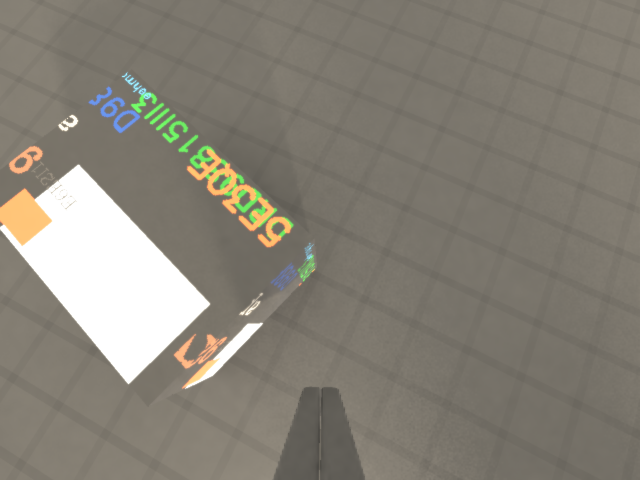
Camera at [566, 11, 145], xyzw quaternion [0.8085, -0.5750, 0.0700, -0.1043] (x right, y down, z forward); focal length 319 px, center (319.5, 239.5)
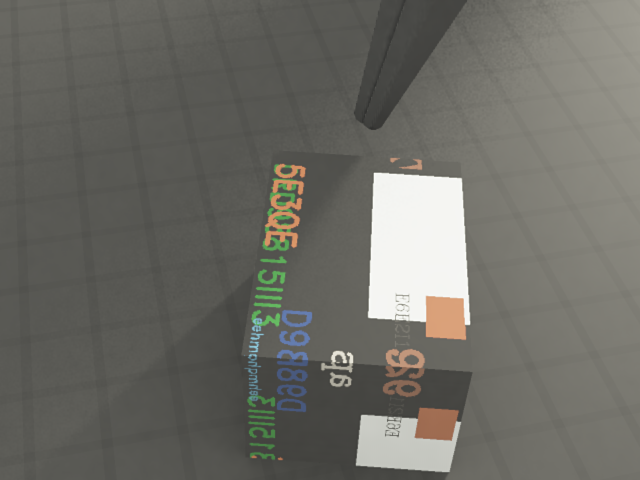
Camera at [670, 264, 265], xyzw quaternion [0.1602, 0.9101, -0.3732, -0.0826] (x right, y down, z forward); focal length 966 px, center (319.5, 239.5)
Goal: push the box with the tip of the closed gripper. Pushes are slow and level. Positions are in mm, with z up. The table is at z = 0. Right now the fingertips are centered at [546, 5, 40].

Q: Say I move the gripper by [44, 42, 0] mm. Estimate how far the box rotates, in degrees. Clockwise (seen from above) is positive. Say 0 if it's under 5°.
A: -20

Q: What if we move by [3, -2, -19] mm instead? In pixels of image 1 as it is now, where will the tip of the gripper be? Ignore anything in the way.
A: [328, 375]

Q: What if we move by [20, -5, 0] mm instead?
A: [355, 334]

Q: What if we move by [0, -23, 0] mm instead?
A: [393, 420]

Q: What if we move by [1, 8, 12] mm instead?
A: [293, 389]

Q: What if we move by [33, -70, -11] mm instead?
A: [548, 359]

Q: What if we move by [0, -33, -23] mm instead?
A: [408, 412]
